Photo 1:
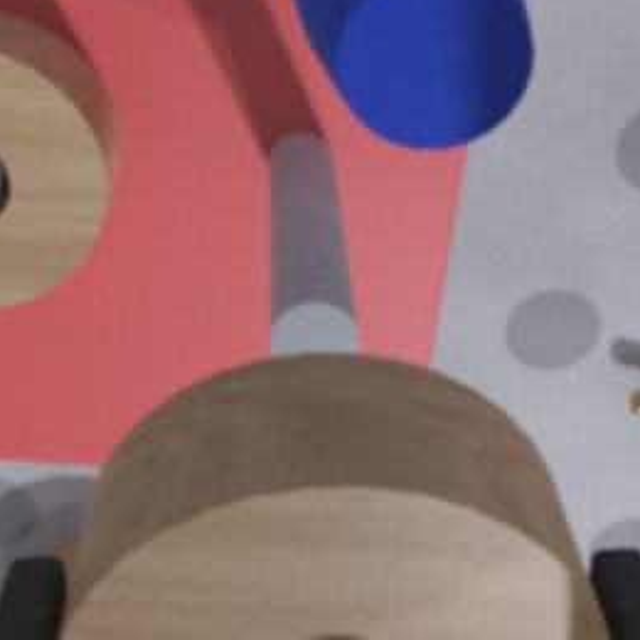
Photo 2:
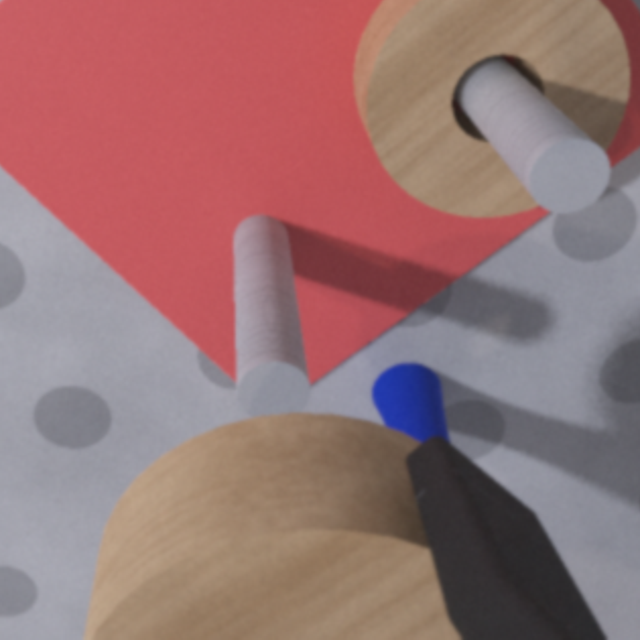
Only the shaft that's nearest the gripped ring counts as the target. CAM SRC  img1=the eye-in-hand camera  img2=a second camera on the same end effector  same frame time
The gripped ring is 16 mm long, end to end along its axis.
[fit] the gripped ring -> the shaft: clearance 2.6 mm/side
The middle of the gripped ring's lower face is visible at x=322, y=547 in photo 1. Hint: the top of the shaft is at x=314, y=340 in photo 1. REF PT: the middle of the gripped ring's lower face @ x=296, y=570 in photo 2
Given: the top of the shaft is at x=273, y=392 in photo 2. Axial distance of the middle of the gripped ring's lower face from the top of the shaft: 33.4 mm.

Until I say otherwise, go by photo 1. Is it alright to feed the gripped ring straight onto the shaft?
Yes. It's lined up and straight, so guide it straight on.
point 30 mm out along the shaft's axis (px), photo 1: x=328, y=524
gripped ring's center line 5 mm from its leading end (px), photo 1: x=325, y=591
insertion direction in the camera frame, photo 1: [-0.01, -0.35, 0.94]
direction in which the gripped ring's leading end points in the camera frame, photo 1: [-0.01, -0.36, 0.93]
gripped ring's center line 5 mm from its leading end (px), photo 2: x=299, y=606
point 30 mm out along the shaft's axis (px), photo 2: x=287, y=548
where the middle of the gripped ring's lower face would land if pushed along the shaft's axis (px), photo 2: x=279, y=391
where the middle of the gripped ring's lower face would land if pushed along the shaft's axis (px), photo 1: x=308, y=338

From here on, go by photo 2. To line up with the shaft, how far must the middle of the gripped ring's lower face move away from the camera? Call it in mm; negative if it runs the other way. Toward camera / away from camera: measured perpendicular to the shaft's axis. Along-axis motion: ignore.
0

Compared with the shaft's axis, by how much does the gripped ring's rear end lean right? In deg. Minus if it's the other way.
0
